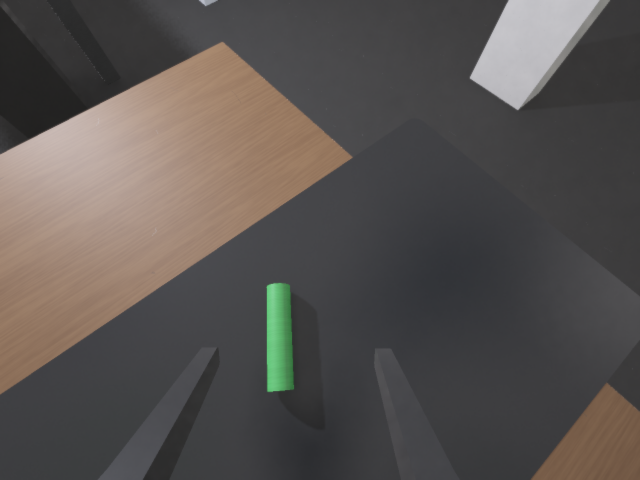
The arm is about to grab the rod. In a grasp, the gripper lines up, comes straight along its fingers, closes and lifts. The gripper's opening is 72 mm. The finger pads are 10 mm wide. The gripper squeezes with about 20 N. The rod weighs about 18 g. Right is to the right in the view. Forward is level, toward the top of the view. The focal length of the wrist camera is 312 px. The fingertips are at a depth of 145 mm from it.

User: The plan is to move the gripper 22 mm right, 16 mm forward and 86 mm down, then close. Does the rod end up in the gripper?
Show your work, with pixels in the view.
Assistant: Open fingertips: (285, 340) and (383, 340)
Their height above the table: 14 mm
Way in: a finger hits the rod at (278, 352).
Answer: No.

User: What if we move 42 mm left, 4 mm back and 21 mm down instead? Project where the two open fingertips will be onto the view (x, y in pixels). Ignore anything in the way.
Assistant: (149, 365) and (288, 366)

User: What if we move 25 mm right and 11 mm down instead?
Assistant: (276, 356) and (422, 357)
